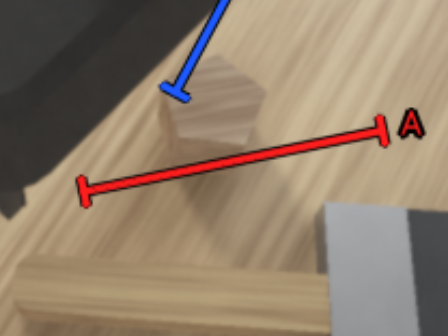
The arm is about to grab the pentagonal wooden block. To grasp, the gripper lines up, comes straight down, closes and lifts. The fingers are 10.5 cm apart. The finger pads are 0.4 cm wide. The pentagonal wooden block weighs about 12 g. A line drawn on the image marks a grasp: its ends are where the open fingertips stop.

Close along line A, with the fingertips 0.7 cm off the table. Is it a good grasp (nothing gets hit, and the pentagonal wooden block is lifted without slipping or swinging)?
No.
